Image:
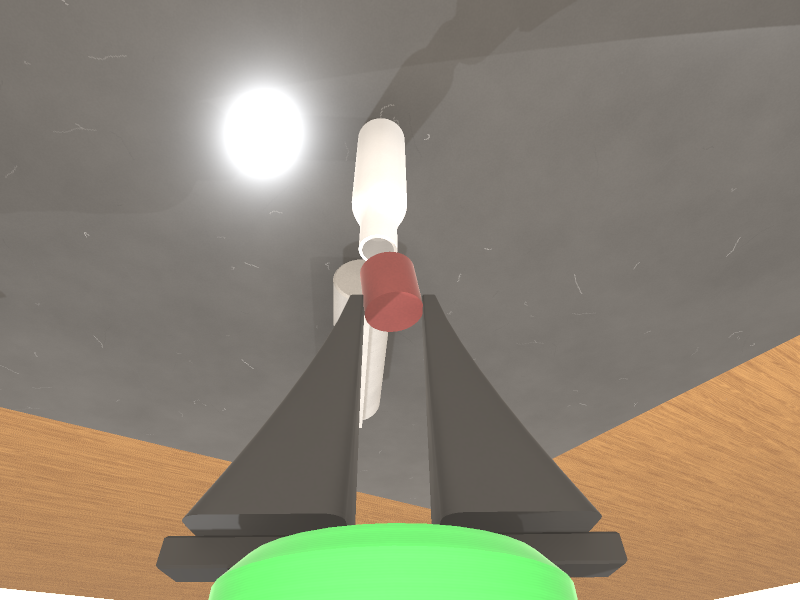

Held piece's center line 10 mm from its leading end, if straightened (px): [386, 293]
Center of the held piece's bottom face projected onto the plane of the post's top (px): [387, 257]
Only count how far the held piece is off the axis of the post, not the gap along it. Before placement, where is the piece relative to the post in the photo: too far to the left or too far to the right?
It's too far to the right.
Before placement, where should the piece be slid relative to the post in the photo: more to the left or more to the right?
It should be slid more to the left.
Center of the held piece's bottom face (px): [387, 272]
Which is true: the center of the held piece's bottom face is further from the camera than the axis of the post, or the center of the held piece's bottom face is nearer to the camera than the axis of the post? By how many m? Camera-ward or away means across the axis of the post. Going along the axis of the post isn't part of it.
0.0033 m further
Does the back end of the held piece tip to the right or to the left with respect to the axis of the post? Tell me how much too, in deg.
7° right
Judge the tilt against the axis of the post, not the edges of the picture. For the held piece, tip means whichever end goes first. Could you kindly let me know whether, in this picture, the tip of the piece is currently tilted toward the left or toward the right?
The tip is tilted toward the left.
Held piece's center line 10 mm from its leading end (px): [390, 293]
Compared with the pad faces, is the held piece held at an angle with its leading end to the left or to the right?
Left
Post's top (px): [378, 250]
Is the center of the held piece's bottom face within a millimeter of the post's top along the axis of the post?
No
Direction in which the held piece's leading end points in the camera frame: [-0.14, -0.72, 0.68]
